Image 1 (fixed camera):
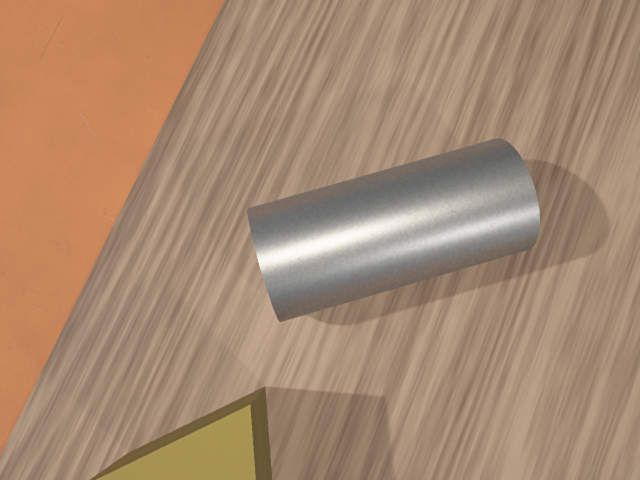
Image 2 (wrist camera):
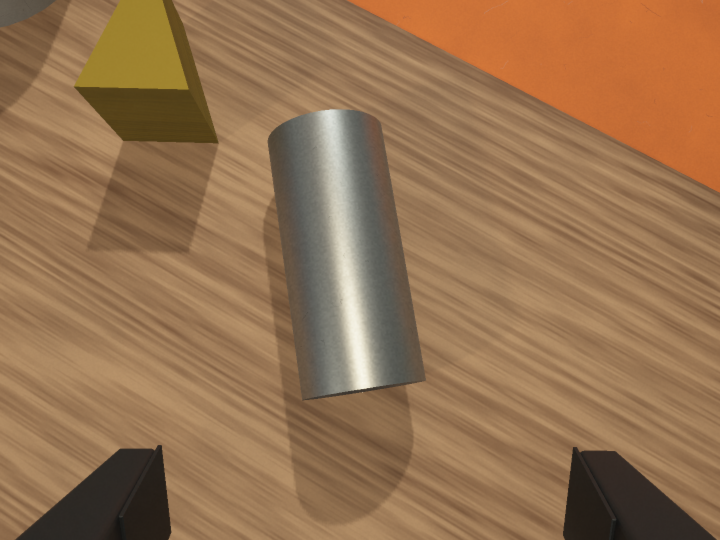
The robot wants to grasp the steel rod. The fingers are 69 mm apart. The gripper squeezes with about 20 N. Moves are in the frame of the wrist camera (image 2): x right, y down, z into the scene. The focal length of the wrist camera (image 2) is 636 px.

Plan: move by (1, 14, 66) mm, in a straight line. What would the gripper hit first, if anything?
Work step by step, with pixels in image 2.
Path of the gripper's tip: (366, 490) to (366, 459)
Height above the table: 119 mm to 51 mm
Nothing is in the way.
Answer: Nothing

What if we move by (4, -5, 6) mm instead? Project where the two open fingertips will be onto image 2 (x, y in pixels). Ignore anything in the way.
(196, 453) and (577, 455)
